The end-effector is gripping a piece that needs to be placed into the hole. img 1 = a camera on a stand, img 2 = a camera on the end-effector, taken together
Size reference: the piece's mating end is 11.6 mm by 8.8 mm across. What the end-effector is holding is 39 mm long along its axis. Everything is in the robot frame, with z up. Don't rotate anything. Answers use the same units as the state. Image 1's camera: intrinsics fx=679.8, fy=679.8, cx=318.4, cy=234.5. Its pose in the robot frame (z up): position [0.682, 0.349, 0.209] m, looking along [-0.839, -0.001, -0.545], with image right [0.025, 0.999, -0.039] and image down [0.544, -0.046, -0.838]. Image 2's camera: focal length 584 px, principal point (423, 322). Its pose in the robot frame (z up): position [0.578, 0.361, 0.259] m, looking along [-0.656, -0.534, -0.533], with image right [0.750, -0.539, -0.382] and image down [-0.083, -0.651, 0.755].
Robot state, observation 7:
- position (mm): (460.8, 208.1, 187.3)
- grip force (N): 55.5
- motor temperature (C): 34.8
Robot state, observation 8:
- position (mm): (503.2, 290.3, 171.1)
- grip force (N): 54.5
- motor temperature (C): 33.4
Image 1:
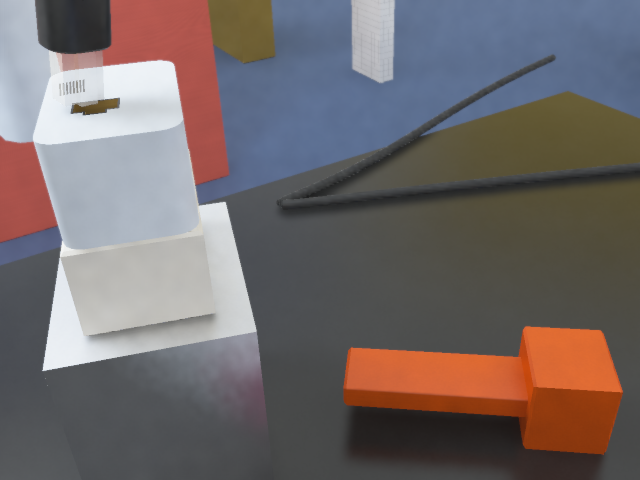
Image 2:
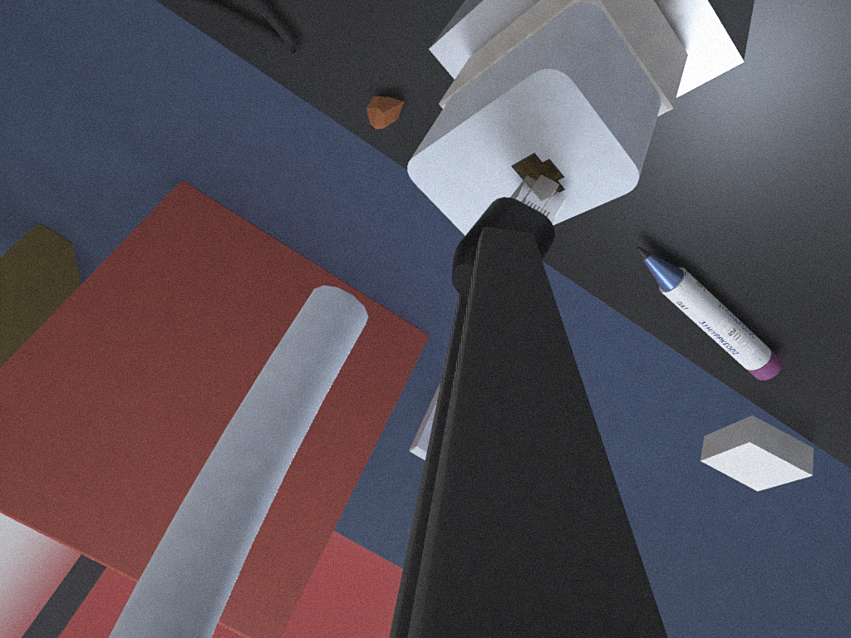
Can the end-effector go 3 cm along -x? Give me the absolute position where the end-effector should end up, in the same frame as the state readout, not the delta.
(473.2, 290.3, 171.1)
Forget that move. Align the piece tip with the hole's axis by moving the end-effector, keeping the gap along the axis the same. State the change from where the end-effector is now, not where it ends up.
(0.0, 4.2, 0.0)
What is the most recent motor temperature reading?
33.4 C
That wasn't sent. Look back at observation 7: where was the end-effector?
(460.8, 208.1, 187.3)
